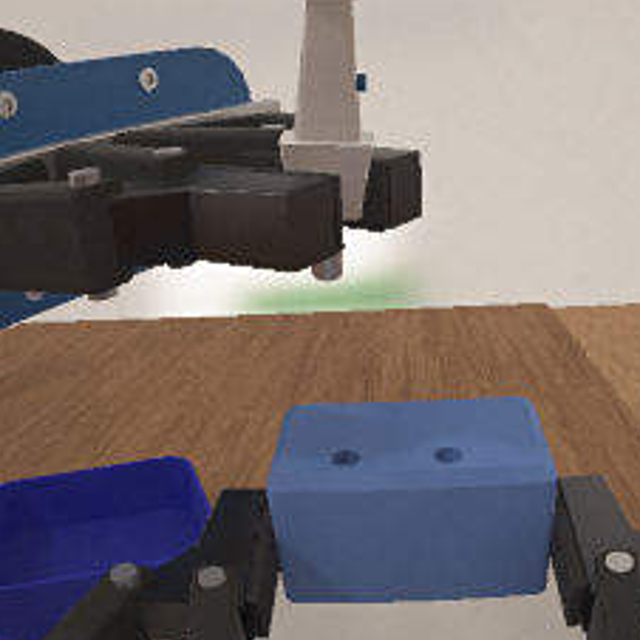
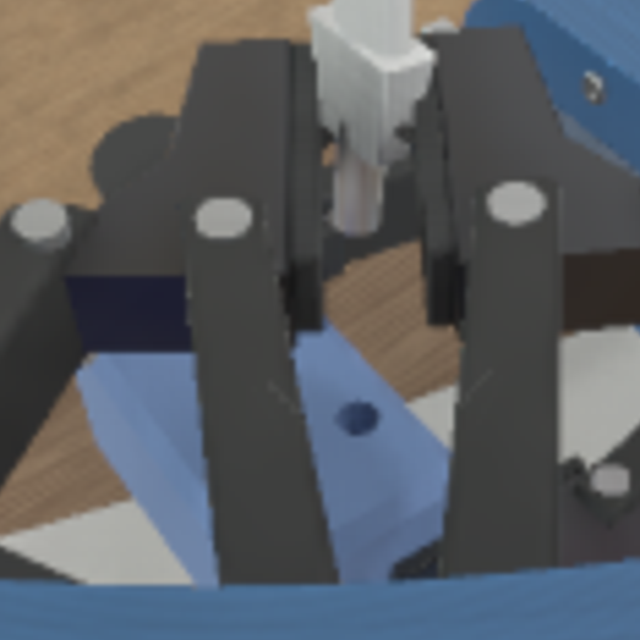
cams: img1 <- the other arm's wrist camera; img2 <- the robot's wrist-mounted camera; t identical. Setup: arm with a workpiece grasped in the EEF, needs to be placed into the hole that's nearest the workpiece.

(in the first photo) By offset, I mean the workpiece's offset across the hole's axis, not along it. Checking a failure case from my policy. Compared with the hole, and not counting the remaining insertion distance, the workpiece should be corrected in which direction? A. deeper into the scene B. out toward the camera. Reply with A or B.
A
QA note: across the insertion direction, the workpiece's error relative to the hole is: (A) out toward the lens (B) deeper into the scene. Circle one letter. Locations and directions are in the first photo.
A
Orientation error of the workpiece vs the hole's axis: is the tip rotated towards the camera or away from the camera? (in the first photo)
Away
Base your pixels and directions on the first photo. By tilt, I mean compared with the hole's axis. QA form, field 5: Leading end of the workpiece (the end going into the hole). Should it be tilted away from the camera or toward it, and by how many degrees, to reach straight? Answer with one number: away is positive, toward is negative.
-11°
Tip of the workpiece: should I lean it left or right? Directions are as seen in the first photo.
Right.
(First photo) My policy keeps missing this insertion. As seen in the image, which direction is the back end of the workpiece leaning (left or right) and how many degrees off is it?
Right, 3 degrees
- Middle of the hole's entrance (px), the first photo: (345, 458)
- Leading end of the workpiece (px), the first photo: (327, 274)
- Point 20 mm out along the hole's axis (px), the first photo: (336, 353)
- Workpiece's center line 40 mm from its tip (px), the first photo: (329, 6)
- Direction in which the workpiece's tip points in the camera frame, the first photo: [-0.05, 0.86, 0.51]
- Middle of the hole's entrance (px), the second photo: (358, 418)
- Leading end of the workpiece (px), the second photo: (355, 221)
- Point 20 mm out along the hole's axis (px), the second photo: (350, 311)
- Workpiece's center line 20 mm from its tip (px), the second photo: (369, 49)
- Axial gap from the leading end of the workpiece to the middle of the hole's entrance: 33.8 mm
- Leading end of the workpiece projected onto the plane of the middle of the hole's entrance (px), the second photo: (367, 415)
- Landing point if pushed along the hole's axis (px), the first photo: (343, 461)
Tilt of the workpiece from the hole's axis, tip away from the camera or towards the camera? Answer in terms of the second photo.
Towards
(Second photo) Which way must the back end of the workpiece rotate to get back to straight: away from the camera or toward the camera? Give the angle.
Toward the camera, 10°
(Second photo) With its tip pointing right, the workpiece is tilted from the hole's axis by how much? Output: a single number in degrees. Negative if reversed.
-7
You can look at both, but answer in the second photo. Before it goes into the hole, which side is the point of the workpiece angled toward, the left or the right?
It's angled toward the left.
